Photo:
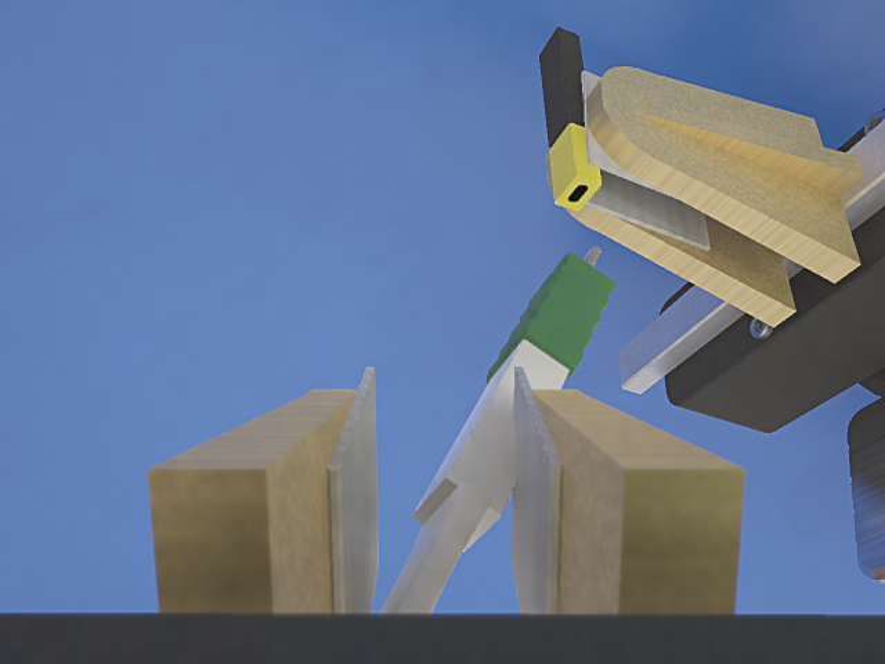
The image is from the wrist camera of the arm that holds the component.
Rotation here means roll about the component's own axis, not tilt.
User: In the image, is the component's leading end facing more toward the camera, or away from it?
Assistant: away
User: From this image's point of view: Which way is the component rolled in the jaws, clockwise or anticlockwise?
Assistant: clockwise
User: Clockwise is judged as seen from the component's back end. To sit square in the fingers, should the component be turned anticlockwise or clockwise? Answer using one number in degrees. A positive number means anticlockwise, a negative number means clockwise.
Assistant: +27
